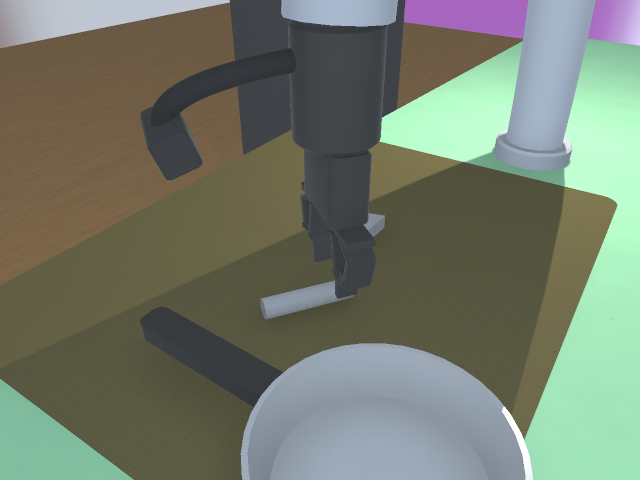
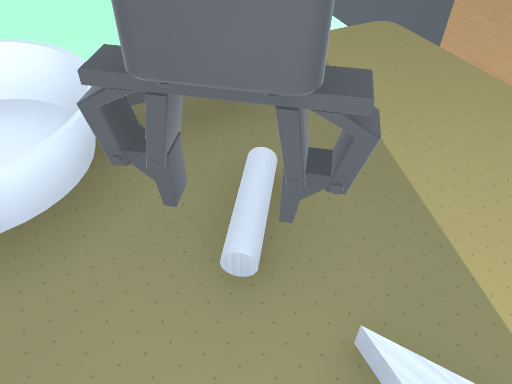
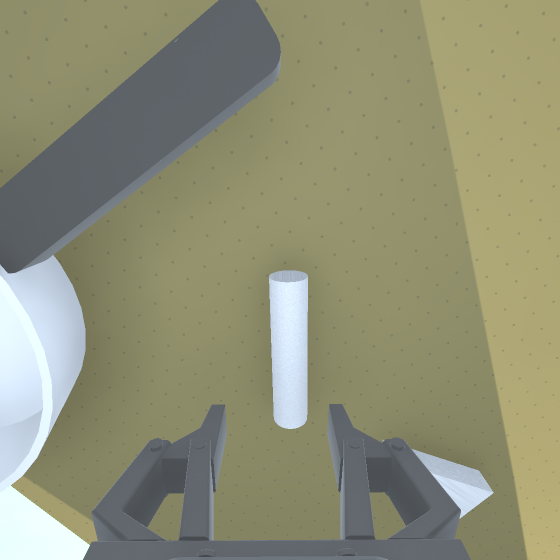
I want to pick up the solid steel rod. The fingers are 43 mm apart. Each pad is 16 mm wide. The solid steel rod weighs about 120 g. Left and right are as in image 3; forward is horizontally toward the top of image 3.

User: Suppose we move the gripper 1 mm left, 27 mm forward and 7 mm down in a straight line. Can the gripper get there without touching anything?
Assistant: Yes.
